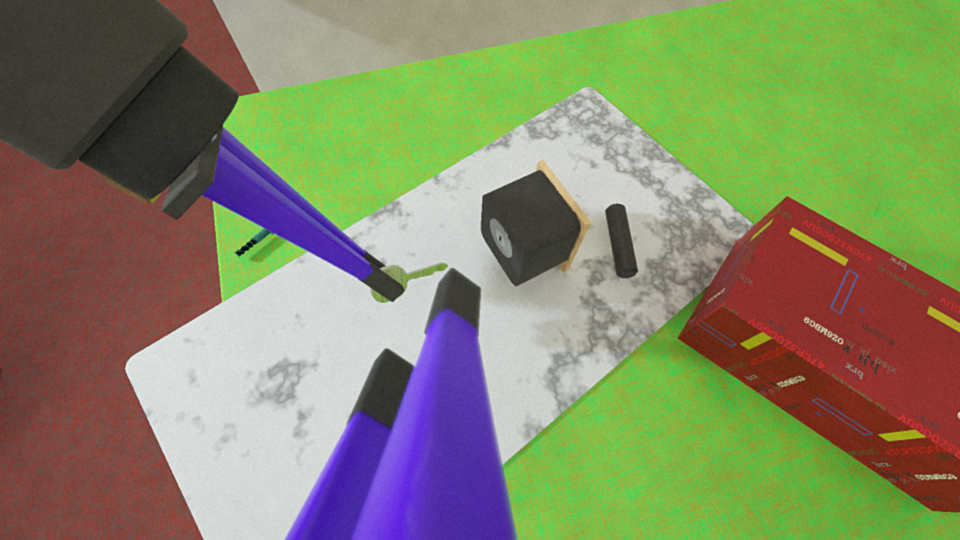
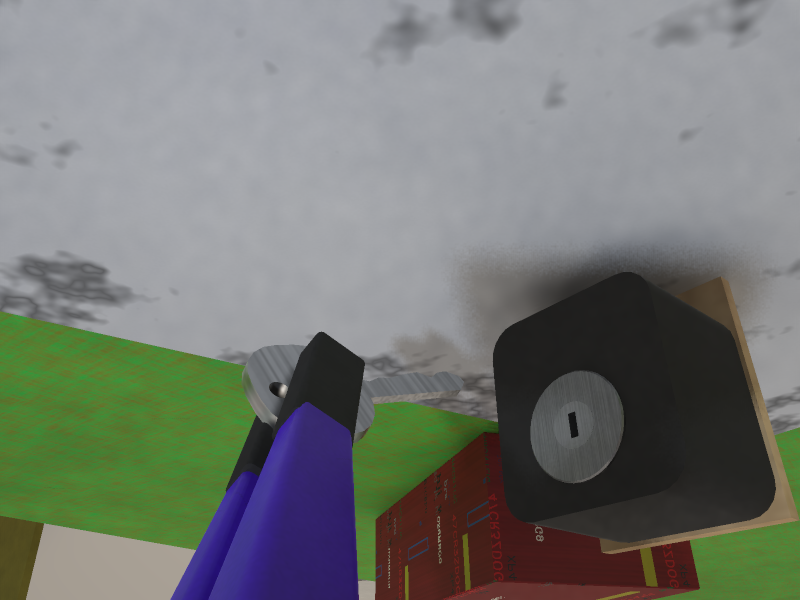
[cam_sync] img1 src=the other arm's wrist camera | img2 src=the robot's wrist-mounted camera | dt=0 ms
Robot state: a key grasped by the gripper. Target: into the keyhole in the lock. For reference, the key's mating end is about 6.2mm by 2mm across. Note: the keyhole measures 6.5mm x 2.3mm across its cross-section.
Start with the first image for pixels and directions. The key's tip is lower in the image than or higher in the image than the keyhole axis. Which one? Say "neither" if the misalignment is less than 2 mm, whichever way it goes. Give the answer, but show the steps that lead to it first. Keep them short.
Tip at [447, 265], keyhole at [500, 238]
Gap along the axis ≈ 40.1 mm
Pushed straight in, it lands at [500, 239]
Its miss has a component of 0.9 px down in the image
Scale that way ≈ 1.5 px/mm
Offset = 0.9 / 1.5 = 0.6 mm
Final answer: neither
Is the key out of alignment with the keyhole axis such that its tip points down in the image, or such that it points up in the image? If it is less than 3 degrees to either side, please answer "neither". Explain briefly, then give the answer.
Tip at [447, 265]
50 mm back along its center line: [374, 288]
If it were straight, that would be at [375, 299]
The difference has a component of 10.2 px up in the image
At about 1.65 px/mm, that's 10.2 / 1.65 = 6.2 mm
Its rear end leans asin(6.2 / 50) = 7° that way, so its tip points down in the image
Final answer: down
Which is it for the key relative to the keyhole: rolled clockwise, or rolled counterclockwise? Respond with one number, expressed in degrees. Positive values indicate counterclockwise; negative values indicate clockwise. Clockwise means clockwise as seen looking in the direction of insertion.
28
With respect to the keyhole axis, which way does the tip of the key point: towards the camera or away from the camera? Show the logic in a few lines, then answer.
If it were straight, the key would be seen about 80° from end-on
It's seen about 63° from end-on
Its rear end leans 80 - 63 = 17° towards the camera, so its tip points away from the camera
Final answer: away
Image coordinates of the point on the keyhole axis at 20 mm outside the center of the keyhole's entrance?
[474, 251]
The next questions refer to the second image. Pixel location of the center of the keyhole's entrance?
[573, 424]
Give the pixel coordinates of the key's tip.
[459, 382]
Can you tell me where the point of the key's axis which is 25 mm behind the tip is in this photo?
[375, 388]
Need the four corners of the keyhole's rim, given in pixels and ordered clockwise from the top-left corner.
[568, 413], [575, 411], [578, 436], [571, 438]
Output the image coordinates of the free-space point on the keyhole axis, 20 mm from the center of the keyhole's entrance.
[521, 406]
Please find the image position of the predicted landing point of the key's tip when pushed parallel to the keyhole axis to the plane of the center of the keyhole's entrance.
[572, 422]
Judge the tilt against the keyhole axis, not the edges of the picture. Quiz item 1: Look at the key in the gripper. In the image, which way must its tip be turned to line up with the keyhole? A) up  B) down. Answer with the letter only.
B
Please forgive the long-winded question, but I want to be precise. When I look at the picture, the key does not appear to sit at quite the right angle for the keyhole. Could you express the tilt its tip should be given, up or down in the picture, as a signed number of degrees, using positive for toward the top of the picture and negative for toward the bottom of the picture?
-15°
